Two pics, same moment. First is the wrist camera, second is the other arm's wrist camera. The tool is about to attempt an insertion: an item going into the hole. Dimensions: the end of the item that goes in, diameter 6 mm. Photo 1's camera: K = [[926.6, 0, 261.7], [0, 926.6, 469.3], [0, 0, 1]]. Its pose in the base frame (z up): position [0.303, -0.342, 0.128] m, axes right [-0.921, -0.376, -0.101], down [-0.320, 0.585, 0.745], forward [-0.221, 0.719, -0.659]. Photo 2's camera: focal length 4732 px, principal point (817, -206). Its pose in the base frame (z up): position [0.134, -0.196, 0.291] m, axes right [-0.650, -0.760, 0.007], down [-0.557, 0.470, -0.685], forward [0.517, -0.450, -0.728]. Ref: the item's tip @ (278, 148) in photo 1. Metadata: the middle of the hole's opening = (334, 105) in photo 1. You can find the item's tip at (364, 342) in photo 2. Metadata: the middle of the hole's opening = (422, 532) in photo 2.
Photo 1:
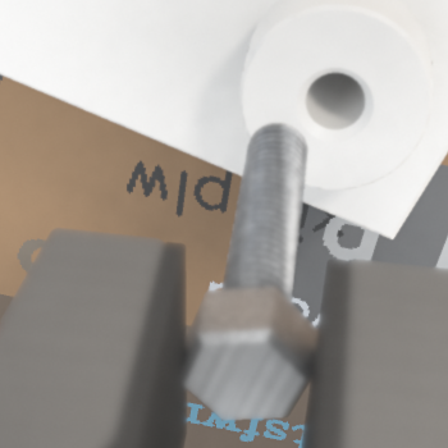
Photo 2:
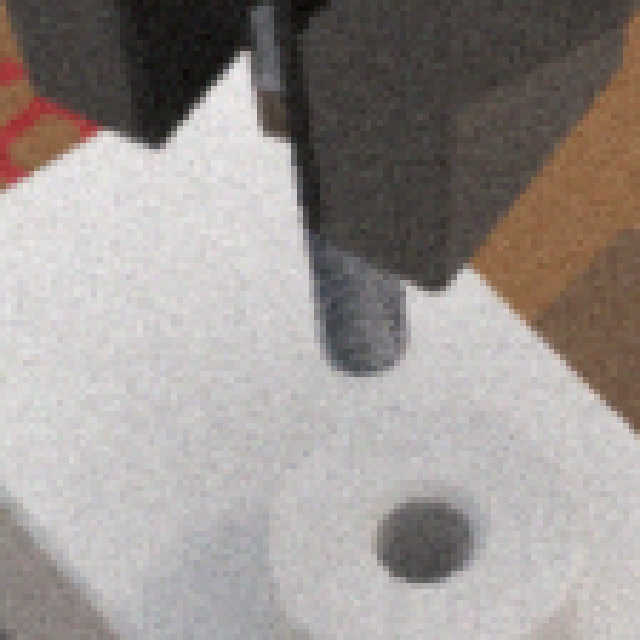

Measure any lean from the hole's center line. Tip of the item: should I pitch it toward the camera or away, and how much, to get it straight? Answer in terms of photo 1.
Away, 2°
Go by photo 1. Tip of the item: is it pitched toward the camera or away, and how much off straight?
Toward, 2°
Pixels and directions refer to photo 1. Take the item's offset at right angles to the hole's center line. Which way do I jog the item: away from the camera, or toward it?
away
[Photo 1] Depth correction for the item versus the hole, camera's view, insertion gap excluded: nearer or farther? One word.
farther
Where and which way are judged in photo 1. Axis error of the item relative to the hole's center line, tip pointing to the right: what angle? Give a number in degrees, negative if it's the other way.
-1
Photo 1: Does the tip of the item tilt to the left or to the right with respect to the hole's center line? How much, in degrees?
1 degree left
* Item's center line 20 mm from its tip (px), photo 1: (259, 278)
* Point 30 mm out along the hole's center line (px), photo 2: (396, 254)
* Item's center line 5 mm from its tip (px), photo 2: (359, 298)
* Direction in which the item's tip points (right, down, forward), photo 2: [0.00, 0.66, 0.75]
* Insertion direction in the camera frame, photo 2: [-0.01, 0.69, 0.73]
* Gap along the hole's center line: 14.6 mm
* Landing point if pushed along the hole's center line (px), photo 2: (378, 473)
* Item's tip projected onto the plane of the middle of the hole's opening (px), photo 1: (290, 79)
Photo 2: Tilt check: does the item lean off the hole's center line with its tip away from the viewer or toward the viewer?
Away
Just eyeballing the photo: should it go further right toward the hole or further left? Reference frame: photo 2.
It should go further right.
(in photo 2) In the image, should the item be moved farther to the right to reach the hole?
Yes
